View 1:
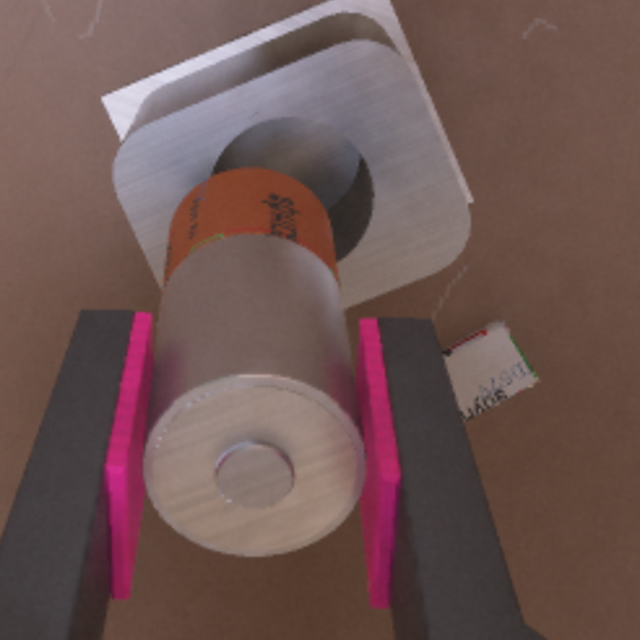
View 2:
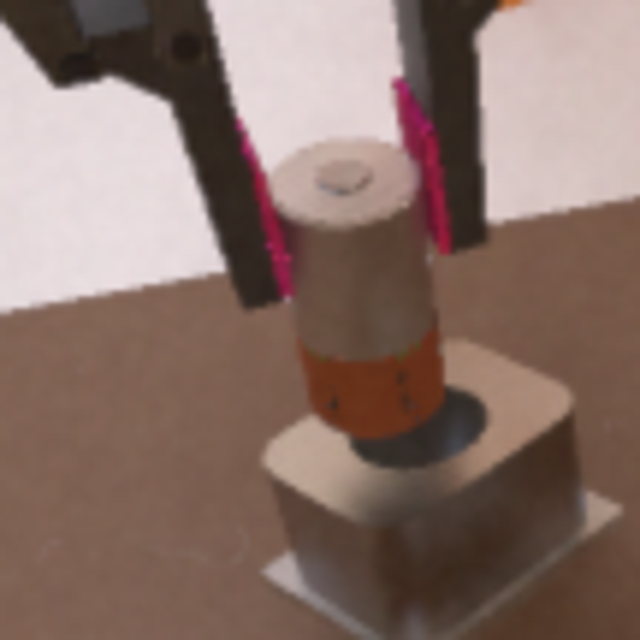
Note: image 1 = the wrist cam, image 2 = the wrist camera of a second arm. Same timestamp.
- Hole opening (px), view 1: [290, 197]
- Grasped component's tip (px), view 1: [250, 240]
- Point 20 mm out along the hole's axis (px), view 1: [293, 240]
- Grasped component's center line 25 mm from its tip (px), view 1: [252, 336]
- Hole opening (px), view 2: [418, 425]
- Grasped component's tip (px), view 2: [378, 391]
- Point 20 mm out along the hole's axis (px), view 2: [400, 343]
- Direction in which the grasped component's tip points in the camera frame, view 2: [-0.04, 0.73, 0.68]
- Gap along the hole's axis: 0.0127 m
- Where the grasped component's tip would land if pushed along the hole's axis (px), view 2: [390, 443]
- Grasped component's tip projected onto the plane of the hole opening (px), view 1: [251, 212]
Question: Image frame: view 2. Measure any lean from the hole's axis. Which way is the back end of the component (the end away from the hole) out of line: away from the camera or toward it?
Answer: Toward it
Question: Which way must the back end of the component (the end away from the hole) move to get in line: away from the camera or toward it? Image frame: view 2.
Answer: Away from the camera
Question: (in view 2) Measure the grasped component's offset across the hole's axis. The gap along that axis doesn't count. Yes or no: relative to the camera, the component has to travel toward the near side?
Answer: No
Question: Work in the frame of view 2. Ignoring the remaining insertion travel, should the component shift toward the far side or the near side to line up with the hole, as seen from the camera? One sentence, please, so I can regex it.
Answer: It should shift toward the far side.
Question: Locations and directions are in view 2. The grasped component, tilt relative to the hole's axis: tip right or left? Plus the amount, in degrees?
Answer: Left, 3.1 deg
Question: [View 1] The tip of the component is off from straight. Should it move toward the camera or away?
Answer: away
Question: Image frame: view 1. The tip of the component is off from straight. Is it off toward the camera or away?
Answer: toward
